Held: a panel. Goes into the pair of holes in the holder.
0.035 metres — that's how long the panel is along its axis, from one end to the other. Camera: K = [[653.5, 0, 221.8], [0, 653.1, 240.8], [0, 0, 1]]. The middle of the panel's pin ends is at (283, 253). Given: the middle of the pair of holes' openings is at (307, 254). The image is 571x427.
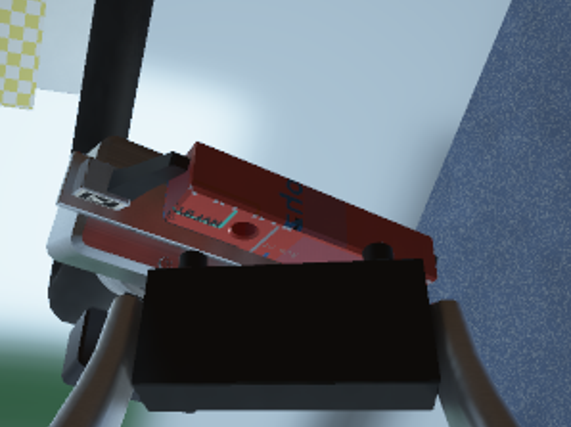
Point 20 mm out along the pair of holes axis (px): (308, 317)
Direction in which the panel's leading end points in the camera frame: [0.06, -0.80, 0.59]
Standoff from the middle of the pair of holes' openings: 19.6 mm
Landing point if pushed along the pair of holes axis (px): (284, 186)

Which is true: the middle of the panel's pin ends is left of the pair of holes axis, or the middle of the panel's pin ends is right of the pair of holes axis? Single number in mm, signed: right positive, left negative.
-6.1

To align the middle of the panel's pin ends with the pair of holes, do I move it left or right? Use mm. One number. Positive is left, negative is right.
-6.1

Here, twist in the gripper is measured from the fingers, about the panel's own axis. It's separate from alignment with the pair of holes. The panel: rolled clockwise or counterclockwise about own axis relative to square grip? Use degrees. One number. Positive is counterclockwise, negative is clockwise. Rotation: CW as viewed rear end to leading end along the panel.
+5

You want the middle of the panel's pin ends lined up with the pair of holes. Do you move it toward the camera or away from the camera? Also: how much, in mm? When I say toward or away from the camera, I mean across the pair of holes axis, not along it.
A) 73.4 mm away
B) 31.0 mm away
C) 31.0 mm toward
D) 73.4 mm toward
B

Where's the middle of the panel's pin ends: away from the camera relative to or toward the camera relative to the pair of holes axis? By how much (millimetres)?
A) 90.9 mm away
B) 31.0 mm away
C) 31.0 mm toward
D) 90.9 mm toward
C

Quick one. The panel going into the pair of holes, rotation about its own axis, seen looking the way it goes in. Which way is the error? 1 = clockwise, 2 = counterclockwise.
2

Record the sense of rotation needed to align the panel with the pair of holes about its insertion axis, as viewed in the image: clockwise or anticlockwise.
clockwise

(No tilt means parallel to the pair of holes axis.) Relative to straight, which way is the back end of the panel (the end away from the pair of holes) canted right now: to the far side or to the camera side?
Camera side

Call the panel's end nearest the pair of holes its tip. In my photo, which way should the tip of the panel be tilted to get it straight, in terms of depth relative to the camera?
Toward the camera
